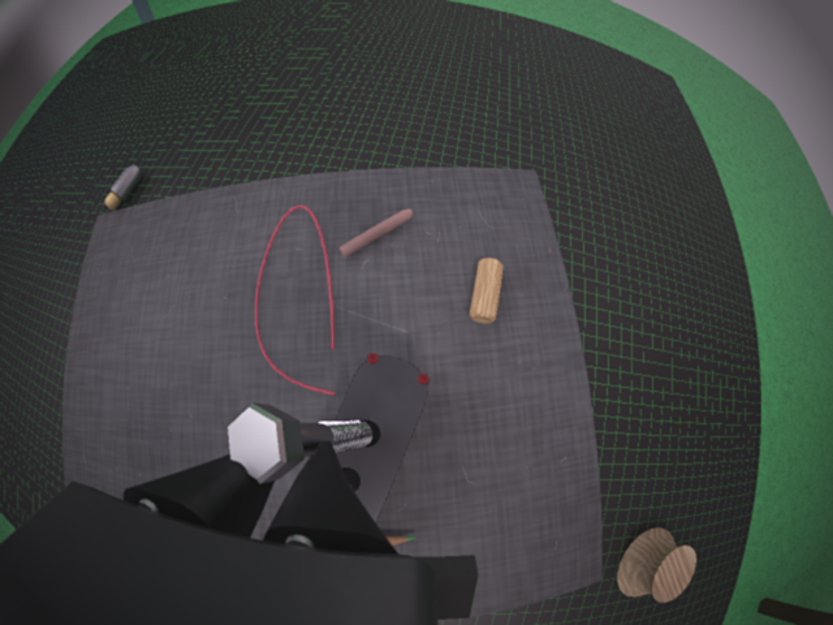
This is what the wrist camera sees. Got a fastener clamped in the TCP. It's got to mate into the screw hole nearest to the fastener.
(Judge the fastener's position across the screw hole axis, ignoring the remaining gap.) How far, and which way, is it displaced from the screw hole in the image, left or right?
2 mm left

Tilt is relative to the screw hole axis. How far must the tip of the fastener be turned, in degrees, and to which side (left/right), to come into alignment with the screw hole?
16 degrees, left
